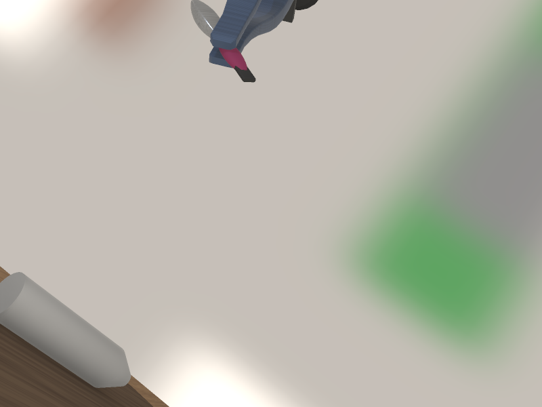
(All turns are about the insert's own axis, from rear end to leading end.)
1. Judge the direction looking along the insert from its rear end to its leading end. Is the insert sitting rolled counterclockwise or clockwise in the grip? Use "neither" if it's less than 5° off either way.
Counterclockwise
